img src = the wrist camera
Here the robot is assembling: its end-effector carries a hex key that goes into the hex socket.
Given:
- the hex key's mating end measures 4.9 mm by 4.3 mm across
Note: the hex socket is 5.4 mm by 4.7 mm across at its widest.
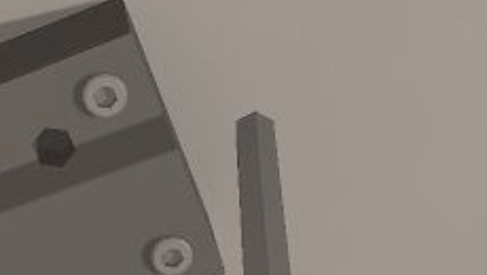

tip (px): [254, 129]
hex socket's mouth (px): [53, 147]
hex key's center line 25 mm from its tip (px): [264, 243]
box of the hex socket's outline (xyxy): [32, 127, 75, 166]
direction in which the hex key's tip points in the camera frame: [0.00, -0.60, 0.80]
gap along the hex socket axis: 7.2 mm
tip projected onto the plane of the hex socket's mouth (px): [245, 110]
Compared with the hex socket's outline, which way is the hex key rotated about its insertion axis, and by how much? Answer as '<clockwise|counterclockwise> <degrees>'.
clockwise 19.6
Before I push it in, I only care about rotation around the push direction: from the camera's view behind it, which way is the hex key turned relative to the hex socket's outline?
Clockwise
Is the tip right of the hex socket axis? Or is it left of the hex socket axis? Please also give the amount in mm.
right, 23.6 mm
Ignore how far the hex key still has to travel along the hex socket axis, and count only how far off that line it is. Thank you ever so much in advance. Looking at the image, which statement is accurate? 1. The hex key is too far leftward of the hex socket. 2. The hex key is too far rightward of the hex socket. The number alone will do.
2
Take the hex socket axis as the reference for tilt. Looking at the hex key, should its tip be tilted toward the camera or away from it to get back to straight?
away
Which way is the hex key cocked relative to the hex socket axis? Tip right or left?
right
